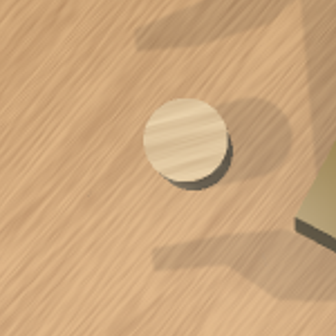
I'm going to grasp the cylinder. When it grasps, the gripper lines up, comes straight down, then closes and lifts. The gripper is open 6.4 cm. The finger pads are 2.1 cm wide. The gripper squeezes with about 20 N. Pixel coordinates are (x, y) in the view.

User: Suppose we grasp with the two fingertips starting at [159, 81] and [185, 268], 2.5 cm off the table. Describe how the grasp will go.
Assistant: The fingers miss it, and close on air.
